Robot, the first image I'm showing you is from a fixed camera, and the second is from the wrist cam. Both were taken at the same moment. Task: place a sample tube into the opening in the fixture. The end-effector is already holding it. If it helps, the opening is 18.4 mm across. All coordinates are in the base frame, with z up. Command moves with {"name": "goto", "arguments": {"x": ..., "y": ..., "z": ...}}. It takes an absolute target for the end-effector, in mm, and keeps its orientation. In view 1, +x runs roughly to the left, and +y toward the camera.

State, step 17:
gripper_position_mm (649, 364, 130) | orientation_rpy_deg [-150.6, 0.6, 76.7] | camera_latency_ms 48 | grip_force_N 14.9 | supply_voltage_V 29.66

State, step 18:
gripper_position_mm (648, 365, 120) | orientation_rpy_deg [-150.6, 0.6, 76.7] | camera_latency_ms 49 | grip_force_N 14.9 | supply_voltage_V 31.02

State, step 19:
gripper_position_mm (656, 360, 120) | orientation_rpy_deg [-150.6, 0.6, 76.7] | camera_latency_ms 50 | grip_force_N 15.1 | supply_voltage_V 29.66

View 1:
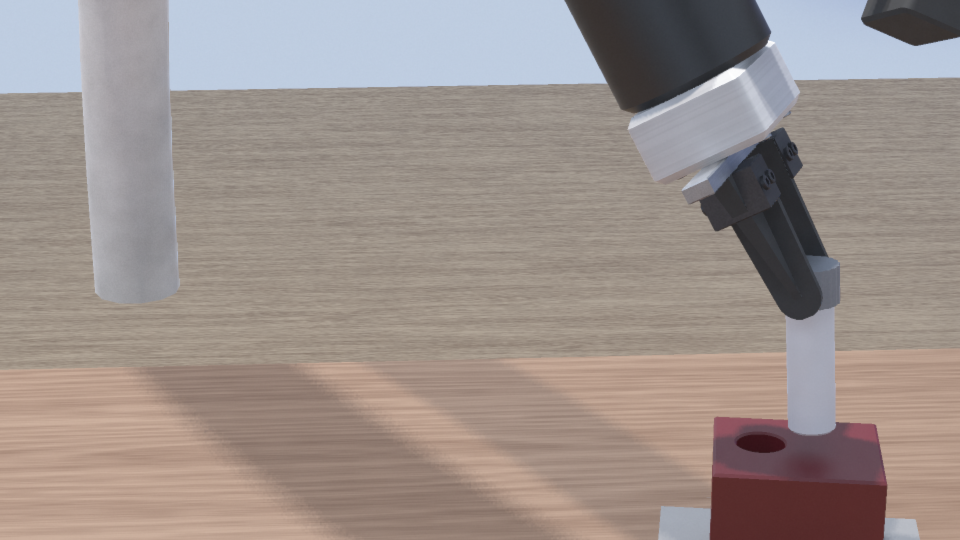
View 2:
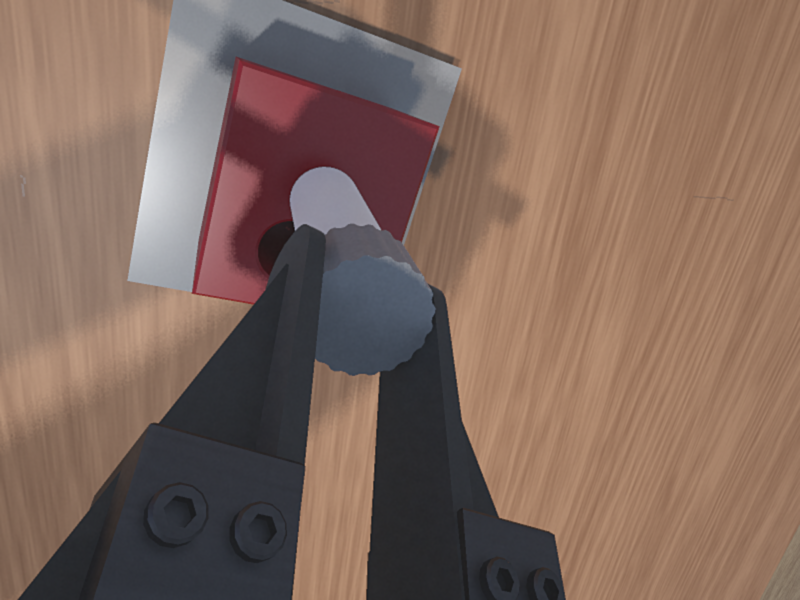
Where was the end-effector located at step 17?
(649, 364, 130)
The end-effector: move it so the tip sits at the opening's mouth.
{"name": "goto", "arguments": {"x": 675, "y": 357, "z": 112}}
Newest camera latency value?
50 ms
